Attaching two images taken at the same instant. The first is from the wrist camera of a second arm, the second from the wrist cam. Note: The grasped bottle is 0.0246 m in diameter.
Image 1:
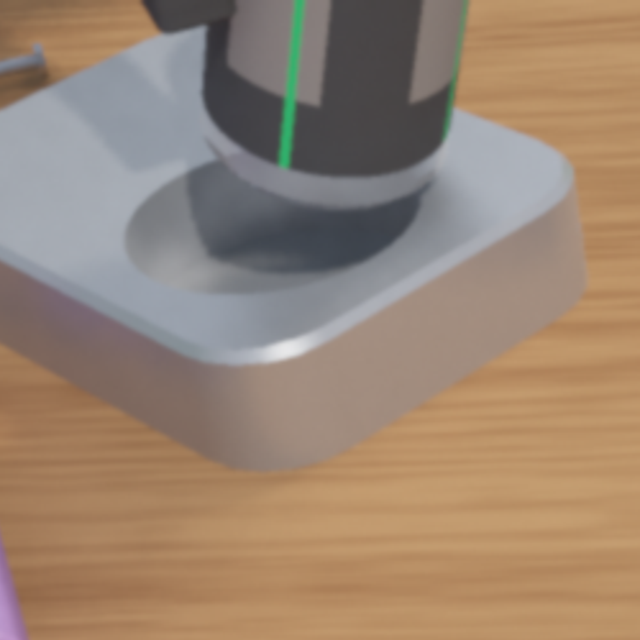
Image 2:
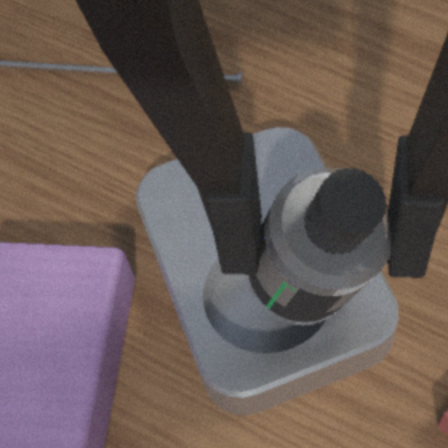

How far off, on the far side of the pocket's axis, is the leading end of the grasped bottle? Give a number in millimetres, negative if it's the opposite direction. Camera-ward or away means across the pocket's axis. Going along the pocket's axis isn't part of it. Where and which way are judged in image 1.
3.9
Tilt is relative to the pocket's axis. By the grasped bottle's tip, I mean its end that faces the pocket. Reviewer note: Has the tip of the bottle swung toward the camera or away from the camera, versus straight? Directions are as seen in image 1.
The tip has swung 9° away from the camera.
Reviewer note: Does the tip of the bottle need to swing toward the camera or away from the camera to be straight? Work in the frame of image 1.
The tip needs to swing 9° toward the camera.
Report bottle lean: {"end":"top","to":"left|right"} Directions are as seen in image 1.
{"end":"top","to":"right"}
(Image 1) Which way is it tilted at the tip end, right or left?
left
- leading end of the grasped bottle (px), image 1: (322, 148)
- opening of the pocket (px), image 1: (272, 215)
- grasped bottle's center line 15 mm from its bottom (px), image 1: (336, 18)
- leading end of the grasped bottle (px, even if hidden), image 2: (297, 274)
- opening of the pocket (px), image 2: (268, 292)
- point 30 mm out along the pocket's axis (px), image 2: (260, 224)
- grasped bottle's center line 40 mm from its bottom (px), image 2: (342, 214)
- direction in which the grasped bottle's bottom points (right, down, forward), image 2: [-0.23, 0.28, 0.93]
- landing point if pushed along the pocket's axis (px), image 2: (298, 282)
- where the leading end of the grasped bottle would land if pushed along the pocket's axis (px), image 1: (330, 185)
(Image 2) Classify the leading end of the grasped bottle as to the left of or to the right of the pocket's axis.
right
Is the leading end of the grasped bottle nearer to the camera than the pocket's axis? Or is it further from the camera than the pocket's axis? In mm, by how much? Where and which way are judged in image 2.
further, 2.0 mm
